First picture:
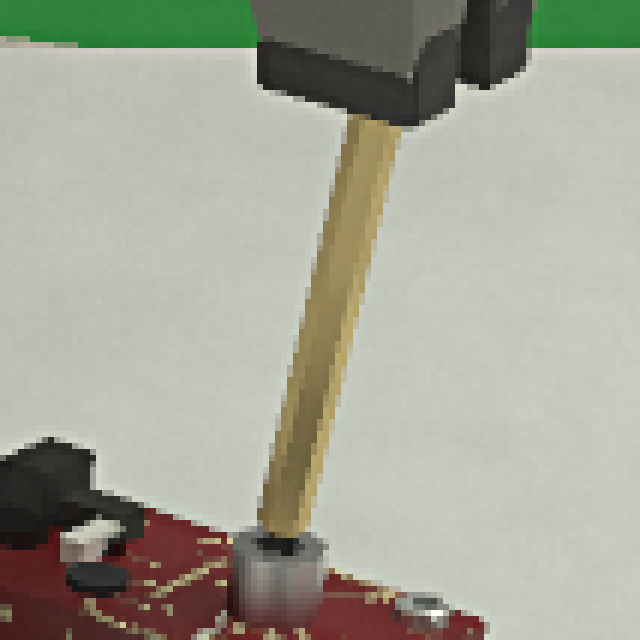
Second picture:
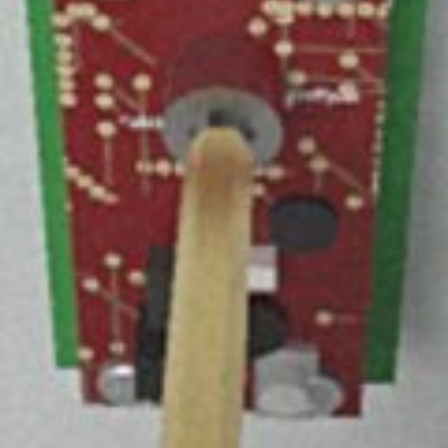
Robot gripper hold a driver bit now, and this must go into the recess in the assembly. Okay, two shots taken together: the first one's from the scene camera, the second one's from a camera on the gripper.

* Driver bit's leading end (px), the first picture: [281, 527]
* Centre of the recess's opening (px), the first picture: [280, 545]
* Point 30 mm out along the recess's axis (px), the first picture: [309, 288]
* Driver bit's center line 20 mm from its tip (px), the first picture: [319, 364]
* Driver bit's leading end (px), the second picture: [220, 150]
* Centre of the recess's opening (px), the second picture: [222, 133]
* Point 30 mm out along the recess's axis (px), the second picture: [203, 409]
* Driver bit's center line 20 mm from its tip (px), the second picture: [209, 304]
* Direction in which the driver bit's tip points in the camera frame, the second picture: [0.08, -0.47, 0.88]
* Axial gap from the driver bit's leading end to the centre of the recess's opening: 2 mm
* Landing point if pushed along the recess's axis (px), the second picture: [221, 134]
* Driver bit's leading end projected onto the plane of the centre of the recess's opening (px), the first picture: [279, 544]

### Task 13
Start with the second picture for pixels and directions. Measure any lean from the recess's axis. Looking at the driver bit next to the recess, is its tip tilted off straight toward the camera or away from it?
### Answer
Its tip is tilted off away from the camera.

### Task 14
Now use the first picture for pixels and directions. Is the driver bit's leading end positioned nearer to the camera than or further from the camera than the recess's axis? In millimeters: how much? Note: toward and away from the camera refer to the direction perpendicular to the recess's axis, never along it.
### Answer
0 mm
